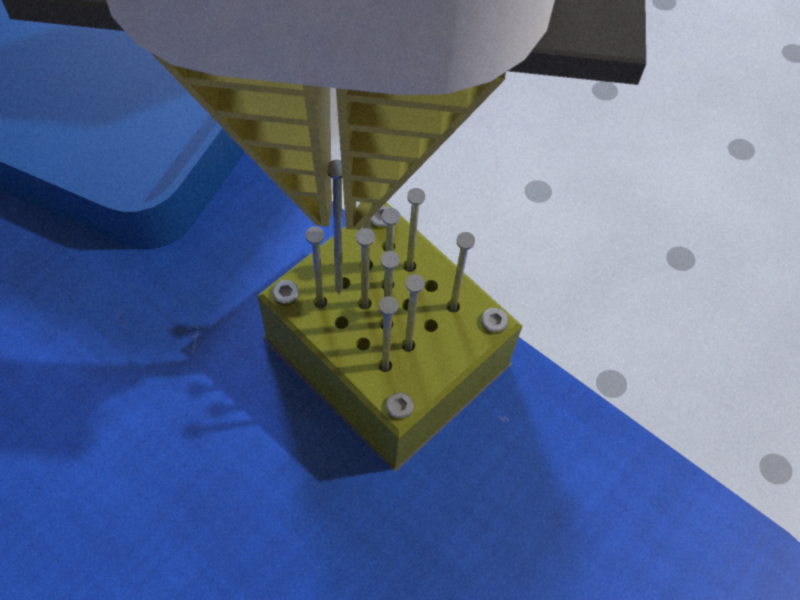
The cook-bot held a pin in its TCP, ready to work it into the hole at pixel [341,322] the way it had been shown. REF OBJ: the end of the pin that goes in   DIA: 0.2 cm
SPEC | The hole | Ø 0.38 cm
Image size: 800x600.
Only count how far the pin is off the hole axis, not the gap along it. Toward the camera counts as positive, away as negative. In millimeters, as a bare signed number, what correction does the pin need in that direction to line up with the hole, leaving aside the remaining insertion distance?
3.5
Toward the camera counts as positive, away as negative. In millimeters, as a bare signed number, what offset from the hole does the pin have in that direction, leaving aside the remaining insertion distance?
-3.5
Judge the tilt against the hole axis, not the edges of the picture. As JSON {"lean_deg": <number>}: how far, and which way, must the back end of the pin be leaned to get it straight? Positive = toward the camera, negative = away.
{"lean_deg": 2}
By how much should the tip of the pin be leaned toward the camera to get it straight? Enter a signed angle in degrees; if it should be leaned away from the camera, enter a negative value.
-2°
